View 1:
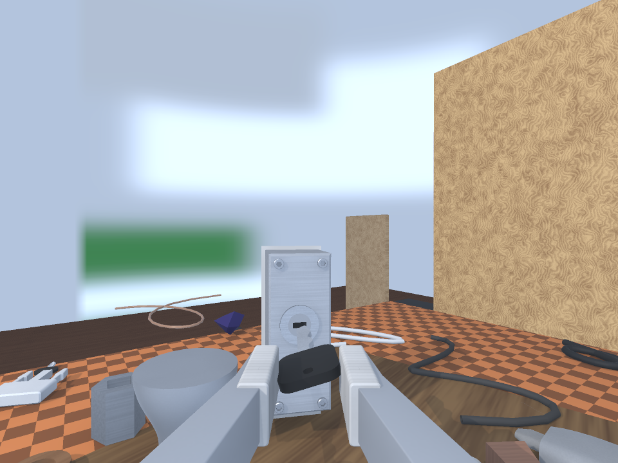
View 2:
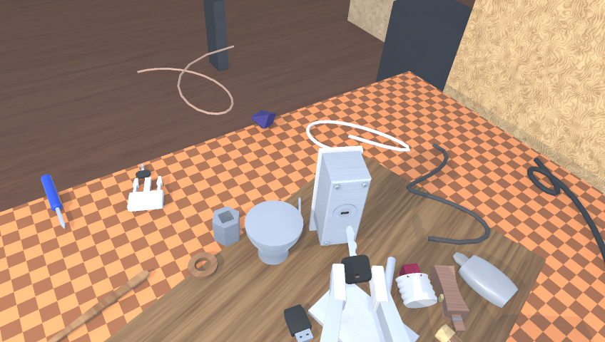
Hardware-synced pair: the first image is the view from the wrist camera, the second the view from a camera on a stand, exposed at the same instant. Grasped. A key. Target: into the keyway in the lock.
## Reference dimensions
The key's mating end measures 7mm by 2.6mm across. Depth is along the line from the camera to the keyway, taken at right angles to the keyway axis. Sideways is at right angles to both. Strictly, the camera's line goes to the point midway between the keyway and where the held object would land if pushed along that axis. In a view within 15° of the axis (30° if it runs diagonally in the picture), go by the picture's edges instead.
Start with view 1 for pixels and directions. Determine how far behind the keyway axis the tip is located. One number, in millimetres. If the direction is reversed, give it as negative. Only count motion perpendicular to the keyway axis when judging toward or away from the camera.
-3.7
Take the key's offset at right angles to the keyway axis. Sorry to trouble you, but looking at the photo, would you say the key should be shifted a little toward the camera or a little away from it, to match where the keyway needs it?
away
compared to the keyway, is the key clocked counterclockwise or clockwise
counterclockwise
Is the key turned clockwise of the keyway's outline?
No.
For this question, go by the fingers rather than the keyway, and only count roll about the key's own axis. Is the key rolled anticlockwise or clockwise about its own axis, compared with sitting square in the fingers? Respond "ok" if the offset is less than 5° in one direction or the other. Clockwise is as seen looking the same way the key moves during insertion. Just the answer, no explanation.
anticlockwise
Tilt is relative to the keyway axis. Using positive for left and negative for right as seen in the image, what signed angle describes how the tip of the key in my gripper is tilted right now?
-7.4°
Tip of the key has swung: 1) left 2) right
2
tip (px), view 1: (303, 328)
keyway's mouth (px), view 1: (299, 325)
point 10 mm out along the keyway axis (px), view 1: (302, 330)
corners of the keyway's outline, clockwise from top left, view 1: (293, 322), (306, 322), (306, 327), (293, 328)
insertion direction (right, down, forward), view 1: [-0.19, 0.00, 0.98]
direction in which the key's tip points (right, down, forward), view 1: [-0.06, -0.04, 1.00]
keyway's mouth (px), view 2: (344, 212)
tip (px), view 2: (349, 226)
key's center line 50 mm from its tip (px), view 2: (357, 278)
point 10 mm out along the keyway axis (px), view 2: (347, 221)
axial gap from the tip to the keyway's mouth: 18.8 mm
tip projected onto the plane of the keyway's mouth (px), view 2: (344, 210)
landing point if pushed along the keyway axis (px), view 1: (297, 318)
